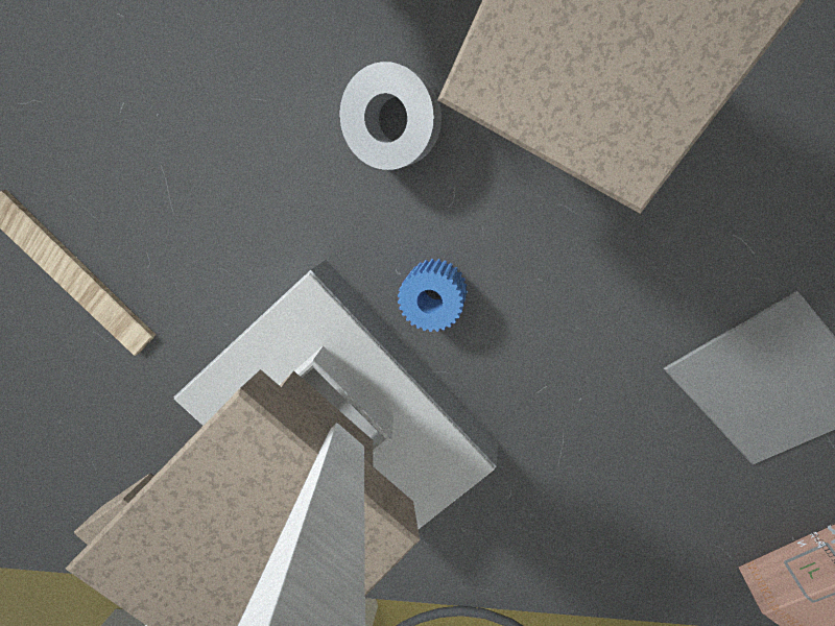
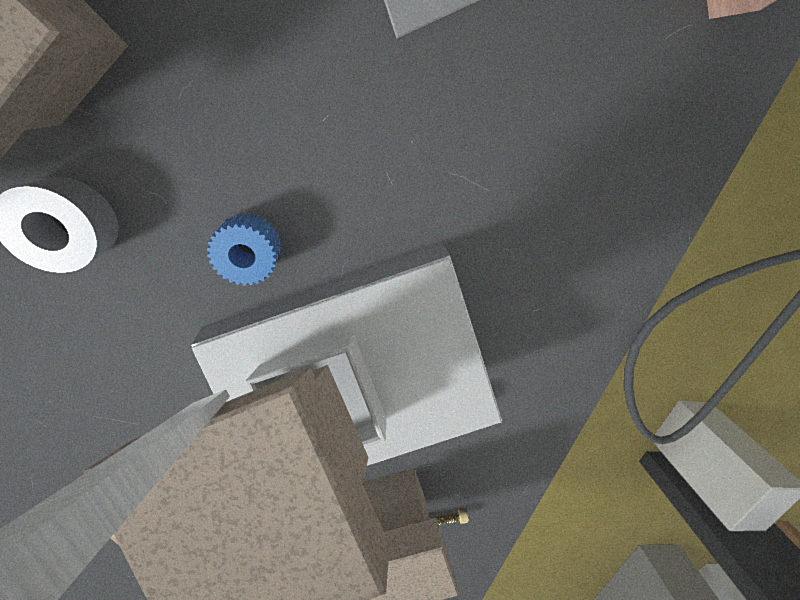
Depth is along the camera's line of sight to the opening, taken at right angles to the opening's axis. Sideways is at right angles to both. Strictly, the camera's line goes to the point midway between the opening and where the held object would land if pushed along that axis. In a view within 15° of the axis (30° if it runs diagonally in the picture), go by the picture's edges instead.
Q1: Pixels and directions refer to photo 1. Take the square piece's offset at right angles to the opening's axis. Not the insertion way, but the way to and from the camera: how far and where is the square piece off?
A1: 1 mm too close to the camera

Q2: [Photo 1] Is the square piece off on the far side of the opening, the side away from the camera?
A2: No

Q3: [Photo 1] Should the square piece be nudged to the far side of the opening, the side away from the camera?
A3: Yes

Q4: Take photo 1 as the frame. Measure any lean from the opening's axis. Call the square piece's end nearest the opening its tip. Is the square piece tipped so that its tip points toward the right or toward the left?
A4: Its tip points toward the left.

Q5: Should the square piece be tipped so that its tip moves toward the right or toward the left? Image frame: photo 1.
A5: Its tip should move toward the right.

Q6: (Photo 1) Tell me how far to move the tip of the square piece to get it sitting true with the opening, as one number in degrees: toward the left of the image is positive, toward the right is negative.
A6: -2°

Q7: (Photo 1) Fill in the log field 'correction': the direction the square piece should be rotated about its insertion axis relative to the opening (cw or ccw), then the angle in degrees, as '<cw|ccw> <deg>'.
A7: cw 4

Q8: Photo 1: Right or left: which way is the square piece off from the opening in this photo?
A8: It's off to the left.

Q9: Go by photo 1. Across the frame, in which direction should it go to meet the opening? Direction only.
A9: right

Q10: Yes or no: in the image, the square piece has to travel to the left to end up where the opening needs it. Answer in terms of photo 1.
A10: No

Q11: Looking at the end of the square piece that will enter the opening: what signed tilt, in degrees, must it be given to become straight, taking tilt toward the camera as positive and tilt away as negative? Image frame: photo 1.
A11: 7°

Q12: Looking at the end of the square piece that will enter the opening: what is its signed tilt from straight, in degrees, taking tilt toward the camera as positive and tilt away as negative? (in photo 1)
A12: -7°
